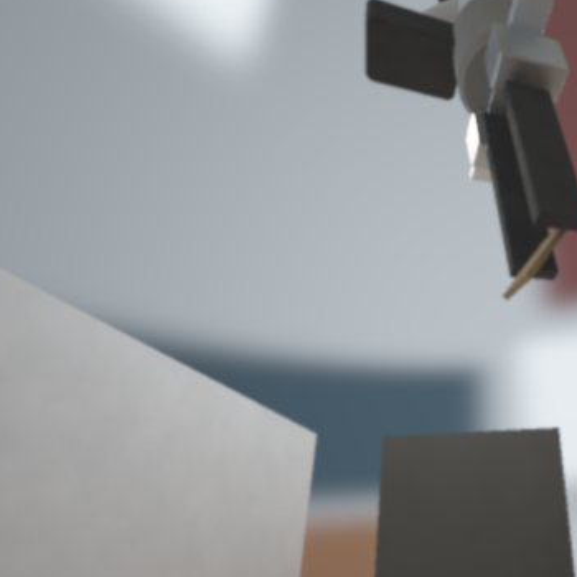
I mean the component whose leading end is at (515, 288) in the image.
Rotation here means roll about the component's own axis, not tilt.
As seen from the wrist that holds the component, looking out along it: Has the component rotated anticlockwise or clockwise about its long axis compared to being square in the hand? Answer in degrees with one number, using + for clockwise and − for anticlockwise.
-13
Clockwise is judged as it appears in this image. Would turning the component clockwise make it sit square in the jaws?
No
